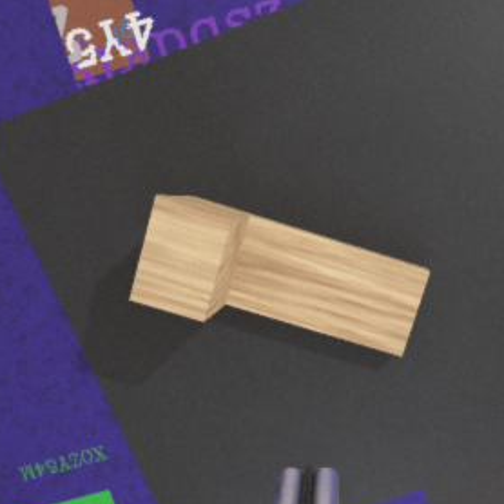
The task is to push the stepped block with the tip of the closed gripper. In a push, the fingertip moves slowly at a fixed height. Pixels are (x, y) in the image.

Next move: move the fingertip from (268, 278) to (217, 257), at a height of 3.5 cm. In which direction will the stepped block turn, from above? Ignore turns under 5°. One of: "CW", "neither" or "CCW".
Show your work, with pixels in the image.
In the image, it goes mostly left.
The center of mass is at (256, 267). Projected to the push's height, it's at (252, 271).
The push's line passes through the center of mass.
Pushing left, through the center of mass, slides it with almost no turn.
Answer: neither
